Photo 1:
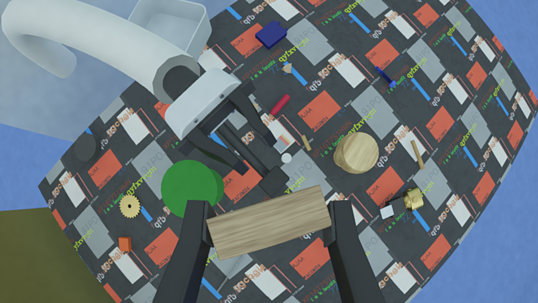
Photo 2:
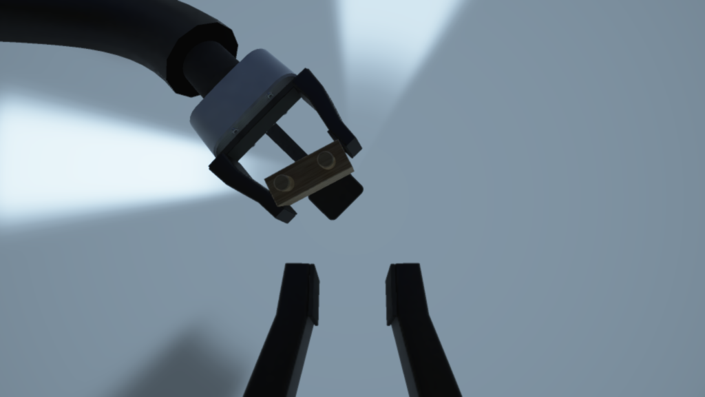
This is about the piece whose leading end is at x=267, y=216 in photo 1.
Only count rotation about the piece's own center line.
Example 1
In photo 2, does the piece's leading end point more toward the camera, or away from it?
toward
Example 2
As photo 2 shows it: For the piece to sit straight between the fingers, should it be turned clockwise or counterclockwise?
counterclockwise
